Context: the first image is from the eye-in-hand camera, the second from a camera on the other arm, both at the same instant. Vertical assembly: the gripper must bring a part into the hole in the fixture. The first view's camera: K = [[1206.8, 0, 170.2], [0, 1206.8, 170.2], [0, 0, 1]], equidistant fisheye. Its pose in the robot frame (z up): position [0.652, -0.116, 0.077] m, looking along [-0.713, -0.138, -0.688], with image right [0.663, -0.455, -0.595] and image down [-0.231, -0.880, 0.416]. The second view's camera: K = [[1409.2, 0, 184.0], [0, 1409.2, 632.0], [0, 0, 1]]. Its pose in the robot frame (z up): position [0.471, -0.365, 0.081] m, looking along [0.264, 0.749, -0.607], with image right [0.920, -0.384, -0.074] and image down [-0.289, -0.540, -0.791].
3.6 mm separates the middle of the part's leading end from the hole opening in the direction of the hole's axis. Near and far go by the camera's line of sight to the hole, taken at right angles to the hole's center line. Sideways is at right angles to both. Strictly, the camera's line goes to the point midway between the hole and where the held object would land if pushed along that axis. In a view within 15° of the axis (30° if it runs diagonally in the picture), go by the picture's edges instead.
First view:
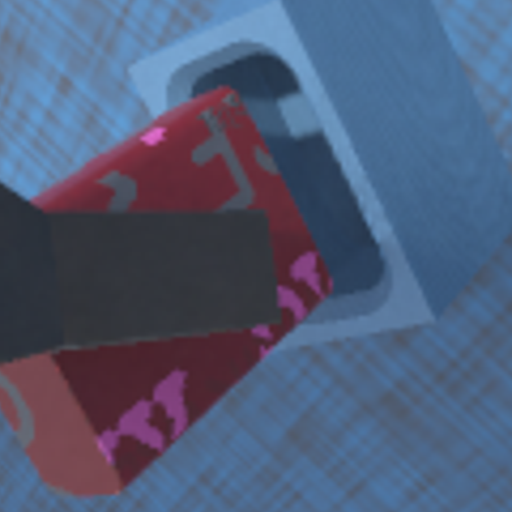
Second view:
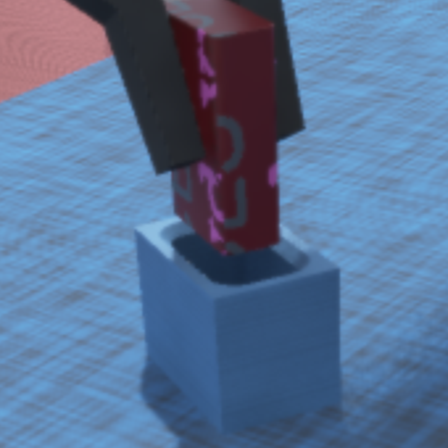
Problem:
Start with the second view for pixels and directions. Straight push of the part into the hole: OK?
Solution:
Yes. It's lined up and straight, so guide it straight in.

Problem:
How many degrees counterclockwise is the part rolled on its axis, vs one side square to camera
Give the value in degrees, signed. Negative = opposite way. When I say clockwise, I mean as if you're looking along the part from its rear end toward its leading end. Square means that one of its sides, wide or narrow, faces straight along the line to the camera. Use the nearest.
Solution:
23
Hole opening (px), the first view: (276, 189)
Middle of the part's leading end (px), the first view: (250, 200)
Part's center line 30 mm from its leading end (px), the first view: (66, 345)
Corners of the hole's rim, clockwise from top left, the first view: (168, 90), (267, 49), (387, 293), (283, 315)
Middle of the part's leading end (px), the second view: (225, 227)
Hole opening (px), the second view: (232, 246)
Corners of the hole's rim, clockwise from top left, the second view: (163, 229), (238, 212), (306, 264), (226, 284)
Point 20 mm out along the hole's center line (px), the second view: (226, 135)
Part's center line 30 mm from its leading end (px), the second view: (216, 52)
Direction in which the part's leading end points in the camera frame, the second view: [0.07, 0.79, 0.61]
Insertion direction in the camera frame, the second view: [0.07, 0.79, 0.61]
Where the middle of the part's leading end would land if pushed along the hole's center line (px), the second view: (226, 246)
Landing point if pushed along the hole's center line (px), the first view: (268, 186)
